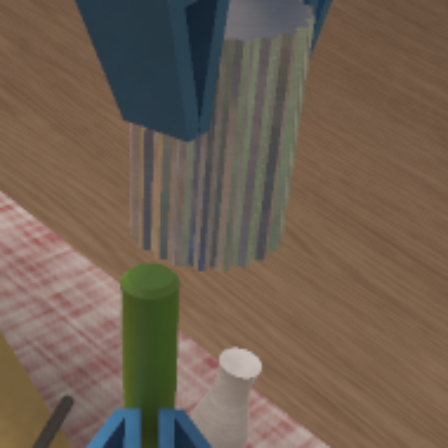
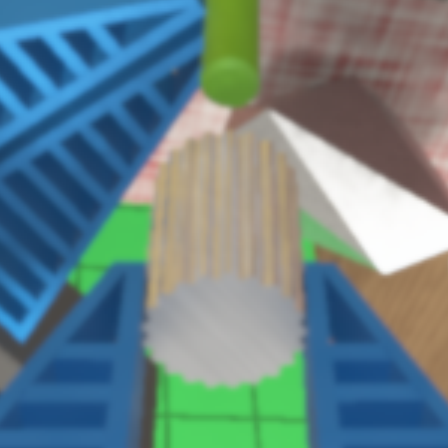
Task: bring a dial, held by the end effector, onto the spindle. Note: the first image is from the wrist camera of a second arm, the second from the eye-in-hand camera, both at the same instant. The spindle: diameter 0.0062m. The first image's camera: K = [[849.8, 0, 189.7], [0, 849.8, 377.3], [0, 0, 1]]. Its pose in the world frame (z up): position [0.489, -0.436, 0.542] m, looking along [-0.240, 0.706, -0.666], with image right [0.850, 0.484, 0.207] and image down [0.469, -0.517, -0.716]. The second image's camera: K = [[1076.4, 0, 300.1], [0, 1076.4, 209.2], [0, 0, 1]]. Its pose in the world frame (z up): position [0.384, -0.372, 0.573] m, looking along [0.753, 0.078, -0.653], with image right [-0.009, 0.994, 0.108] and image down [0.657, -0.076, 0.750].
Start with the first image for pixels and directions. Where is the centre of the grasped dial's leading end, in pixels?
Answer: (206, 227)
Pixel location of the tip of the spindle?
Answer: (150, 275)
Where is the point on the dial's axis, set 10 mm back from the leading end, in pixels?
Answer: (213, 127)
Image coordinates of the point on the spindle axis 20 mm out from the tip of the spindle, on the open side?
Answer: (151, 89)
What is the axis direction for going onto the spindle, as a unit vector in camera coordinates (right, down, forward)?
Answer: [-0.04, 0.74, 0.67]
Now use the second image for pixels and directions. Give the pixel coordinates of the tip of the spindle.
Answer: (229, 87)
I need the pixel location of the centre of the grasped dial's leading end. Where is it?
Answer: (226, 186)
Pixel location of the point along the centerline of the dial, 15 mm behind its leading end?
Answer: (225, 291)
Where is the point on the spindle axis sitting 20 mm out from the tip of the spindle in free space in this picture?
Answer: (225, 212)
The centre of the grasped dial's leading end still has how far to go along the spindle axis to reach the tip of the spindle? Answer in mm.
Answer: 8.4 mm
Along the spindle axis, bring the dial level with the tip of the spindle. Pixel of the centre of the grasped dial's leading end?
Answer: (228, 138)
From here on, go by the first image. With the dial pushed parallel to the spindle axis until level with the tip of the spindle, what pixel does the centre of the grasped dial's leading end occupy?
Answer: (202, 298)
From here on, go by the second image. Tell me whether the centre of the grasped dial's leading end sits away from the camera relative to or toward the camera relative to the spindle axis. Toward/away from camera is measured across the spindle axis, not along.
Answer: Away
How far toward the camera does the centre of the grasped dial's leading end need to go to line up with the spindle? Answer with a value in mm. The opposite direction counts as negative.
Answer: +6.5
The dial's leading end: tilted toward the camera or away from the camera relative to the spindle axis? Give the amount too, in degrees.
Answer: 1 degree toward
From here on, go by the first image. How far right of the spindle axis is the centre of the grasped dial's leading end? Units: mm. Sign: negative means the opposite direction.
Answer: +5.4
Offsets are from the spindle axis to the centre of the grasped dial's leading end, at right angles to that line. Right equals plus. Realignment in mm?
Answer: -5.4 mm
